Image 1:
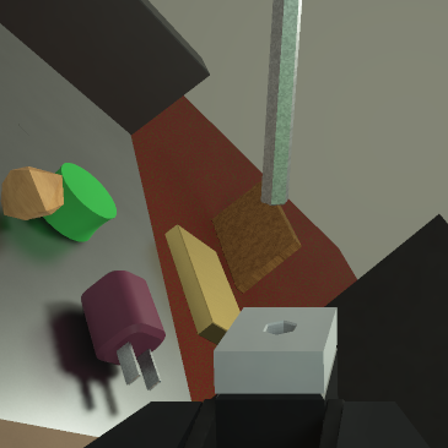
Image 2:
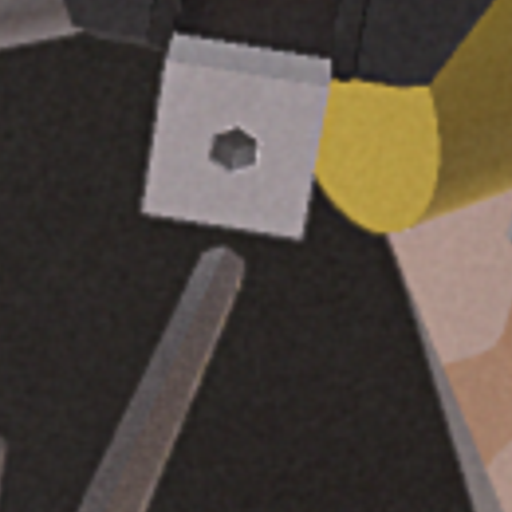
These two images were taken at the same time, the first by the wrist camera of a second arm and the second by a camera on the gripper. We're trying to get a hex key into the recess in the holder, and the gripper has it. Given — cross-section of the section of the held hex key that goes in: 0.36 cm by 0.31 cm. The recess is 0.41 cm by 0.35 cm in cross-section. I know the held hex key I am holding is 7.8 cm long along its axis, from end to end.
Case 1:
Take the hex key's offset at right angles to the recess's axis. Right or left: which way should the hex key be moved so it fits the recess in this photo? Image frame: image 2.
left
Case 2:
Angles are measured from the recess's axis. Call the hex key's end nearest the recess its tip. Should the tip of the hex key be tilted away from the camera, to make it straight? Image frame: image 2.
No
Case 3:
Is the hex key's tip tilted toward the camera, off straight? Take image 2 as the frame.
No.
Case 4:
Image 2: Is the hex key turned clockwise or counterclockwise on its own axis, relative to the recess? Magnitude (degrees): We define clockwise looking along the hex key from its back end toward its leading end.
Clockwise, 1°
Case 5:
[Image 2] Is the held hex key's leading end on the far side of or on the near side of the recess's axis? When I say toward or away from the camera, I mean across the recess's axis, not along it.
Far side
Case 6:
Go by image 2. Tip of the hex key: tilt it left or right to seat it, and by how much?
Left by 6°
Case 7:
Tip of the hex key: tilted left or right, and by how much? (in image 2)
Right by 6°
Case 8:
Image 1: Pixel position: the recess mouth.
[280, 327]
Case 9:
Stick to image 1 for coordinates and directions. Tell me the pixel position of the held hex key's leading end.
[274, 201]
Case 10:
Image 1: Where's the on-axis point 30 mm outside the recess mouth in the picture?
[275, 95]
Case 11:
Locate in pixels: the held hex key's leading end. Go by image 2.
[222, 267]
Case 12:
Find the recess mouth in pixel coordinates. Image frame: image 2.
[234, 150]
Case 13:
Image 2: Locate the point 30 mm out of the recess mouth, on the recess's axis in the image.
[196, 356]
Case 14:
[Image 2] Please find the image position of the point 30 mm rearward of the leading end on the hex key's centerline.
[129, 472]
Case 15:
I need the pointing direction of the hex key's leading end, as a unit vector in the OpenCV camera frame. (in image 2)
[0.09, -0.20, 0.98]
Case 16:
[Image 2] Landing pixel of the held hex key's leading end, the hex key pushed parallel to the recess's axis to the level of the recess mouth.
[240, 164]
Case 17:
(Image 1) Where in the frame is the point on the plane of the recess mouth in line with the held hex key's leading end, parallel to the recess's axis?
[277, 323]
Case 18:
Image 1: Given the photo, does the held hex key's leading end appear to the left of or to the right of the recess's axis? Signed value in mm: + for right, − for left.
0
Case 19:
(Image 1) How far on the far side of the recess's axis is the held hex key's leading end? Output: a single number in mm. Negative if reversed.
1
